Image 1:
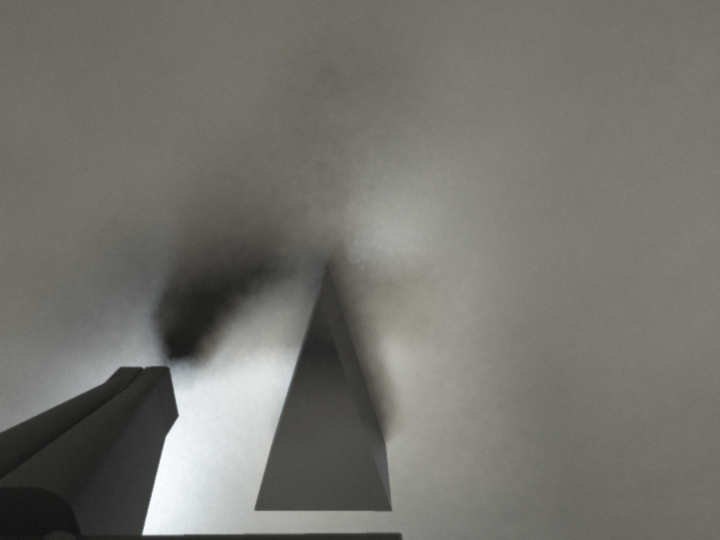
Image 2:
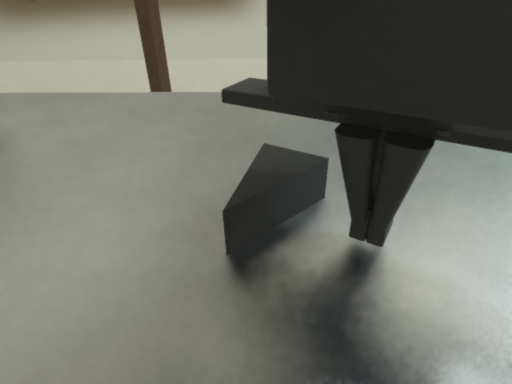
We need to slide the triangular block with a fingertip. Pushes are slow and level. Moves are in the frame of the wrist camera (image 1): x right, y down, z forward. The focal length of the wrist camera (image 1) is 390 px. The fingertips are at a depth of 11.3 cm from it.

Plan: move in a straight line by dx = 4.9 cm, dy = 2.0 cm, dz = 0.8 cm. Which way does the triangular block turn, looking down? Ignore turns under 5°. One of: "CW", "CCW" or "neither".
CCW
